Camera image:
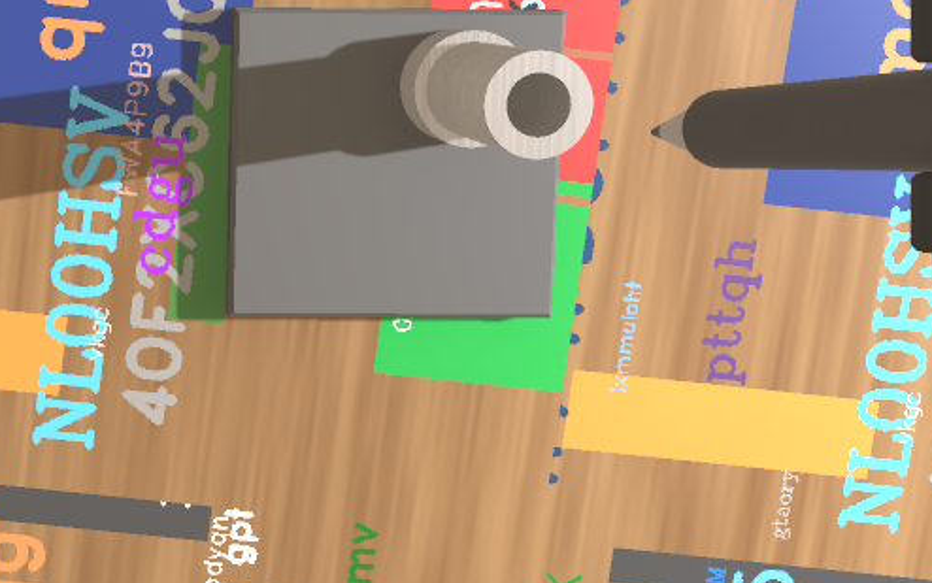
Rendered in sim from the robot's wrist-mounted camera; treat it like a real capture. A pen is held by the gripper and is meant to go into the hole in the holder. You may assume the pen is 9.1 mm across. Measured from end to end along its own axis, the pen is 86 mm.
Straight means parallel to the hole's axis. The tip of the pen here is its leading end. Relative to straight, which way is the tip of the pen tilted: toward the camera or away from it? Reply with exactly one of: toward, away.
away

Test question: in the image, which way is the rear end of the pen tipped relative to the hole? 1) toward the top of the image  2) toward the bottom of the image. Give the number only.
1

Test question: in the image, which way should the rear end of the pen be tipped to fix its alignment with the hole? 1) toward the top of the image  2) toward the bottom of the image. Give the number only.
2

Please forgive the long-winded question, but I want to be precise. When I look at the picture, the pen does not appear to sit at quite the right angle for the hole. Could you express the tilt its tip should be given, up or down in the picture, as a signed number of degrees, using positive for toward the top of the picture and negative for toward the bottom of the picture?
+6°
